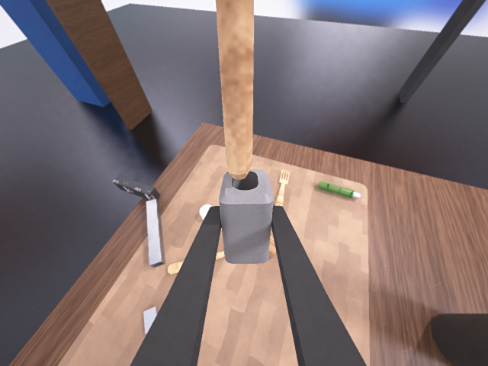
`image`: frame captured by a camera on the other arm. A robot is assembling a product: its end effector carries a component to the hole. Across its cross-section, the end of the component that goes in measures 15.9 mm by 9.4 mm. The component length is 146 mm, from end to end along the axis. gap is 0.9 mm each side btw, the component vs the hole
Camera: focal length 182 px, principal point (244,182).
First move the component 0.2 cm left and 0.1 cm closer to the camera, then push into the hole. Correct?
Not yet. That move goes the wrong way. Twist the component 11 deg counterclockwise, as seen from its back end. Move the component 0.2 cm right and 0.1 cm closer to the camera. Then guide it straight in.

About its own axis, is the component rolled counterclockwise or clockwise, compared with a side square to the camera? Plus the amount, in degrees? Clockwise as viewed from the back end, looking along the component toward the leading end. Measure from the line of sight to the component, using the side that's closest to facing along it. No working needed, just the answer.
13 deg clockwise
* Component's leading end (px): (240,174)
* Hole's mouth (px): (245,179)
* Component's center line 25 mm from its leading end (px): (238,113)
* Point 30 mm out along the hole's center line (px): (244,104)
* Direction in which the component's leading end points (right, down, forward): [0.01, 0.87, 0.50]
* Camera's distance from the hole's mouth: 7.9 cm
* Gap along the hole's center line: 0.2 cm
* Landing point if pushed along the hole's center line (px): (240,178)
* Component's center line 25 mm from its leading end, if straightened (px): (238,113)
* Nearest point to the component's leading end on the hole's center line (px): (244,175)
